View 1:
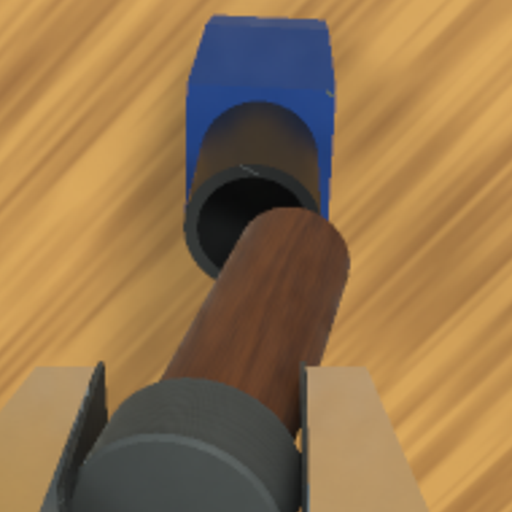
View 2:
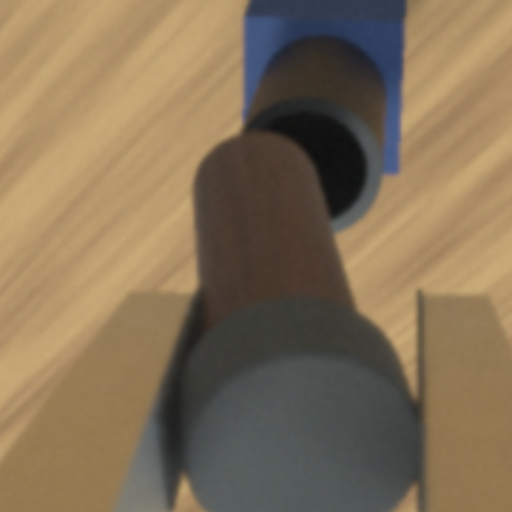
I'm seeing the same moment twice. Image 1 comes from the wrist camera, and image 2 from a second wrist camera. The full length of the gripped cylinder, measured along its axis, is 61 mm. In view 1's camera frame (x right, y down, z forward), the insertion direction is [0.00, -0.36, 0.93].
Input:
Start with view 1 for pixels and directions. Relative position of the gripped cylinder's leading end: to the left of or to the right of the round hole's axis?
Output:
right

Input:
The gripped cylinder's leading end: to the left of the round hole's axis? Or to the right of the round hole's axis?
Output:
right

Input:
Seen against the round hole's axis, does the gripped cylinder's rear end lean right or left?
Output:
left
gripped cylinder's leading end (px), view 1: (293, 260)
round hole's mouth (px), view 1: (252, 229)
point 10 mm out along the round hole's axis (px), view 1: (250, 257)
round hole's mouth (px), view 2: (307, 169)
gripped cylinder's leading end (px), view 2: (254, 190)
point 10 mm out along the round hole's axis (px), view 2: (301, 197)
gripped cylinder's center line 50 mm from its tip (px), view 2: (292, 393)
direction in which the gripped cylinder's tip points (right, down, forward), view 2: [-0.18, -0.30, 0.94]
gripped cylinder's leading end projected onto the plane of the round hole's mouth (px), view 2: (262, 164)
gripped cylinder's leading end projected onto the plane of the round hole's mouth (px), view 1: (293, 233)
